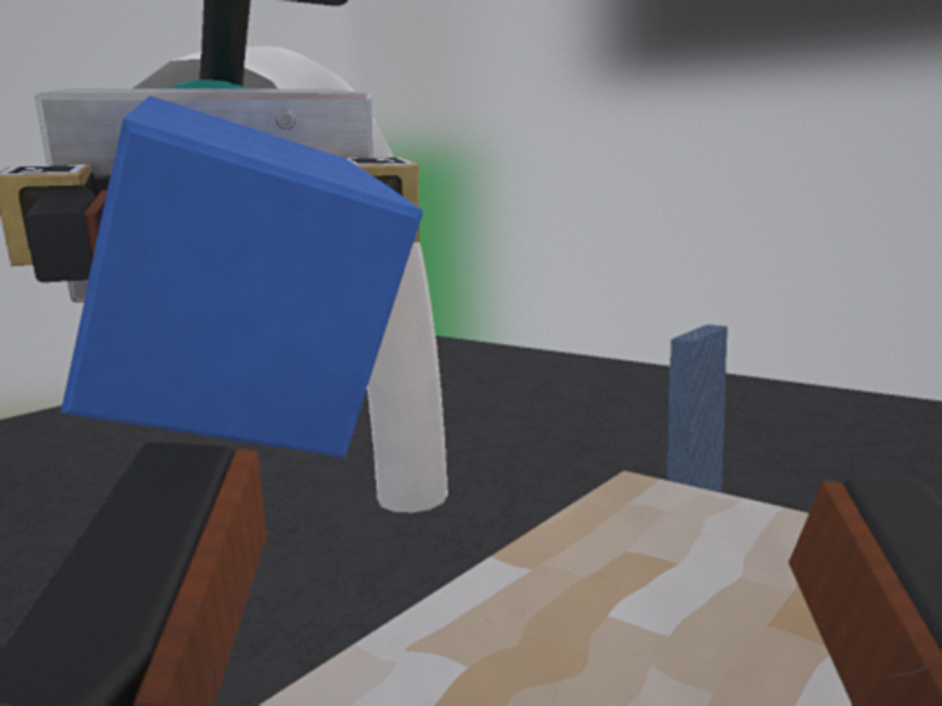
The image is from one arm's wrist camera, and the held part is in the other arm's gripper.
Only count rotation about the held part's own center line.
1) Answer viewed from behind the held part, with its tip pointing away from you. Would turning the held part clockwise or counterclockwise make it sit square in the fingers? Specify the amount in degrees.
clockwise, 19°
